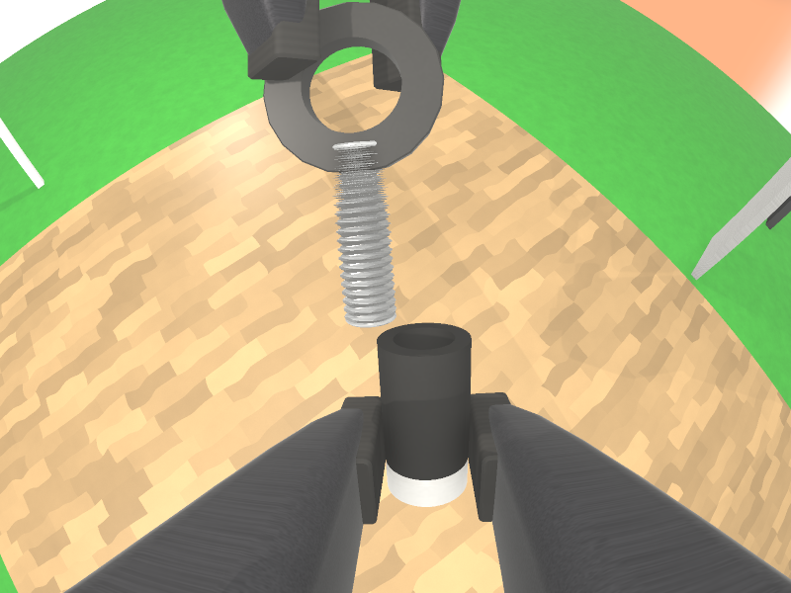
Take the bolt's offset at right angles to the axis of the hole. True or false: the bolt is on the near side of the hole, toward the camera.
False
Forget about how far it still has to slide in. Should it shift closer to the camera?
Yes
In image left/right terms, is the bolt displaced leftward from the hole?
Yes
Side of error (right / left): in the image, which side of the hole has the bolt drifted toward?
Left
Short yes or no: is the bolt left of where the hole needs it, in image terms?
Yes
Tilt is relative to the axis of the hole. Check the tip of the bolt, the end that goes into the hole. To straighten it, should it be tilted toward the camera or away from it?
Toward the camera
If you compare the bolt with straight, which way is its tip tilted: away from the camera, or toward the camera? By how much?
Away from the camera, 2.4 degrees
